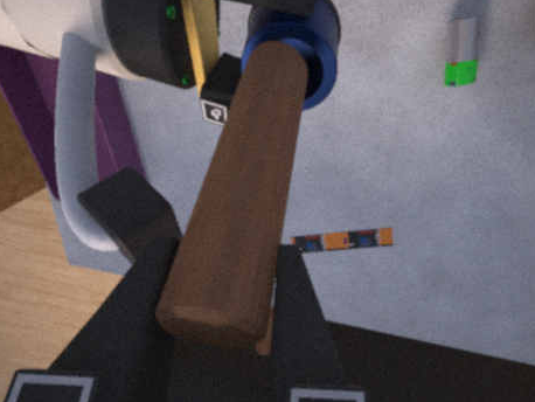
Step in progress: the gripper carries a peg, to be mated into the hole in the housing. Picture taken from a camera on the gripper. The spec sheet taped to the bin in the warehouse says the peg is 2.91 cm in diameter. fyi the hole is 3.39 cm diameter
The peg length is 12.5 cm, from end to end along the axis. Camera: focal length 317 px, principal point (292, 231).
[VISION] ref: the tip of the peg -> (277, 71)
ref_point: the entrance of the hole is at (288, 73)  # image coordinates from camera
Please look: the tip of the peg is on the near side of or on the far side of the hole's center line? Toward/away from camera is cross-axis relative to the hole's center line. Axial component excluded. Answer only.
near side

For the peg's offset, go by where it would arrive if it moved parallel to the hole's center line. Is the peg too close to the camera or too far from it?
Too close

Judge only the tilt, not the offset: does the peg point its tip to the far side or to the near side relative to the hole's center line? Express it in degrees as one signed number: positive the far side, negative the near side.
5

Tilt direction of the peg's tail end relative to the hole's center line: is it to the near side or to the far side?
near side

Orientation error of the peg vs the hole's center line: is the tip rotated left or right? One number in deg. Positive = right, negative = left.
3

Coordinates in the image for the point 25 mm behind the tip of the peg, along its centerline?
(269, 102)

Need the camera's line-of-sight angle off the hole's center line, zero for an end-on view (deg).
35°

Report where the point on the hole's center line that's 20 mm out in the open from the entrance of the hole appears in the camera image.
(285, 101)

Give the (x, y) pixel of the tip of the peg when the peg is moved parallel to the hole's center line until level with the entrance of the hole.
(277, 68)

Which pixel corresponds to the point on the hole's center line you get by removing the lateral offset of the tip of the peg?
(288, 76)

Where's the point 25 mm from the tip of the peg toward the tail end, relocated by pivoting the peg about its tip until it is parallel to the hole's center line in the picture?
(271, 107)
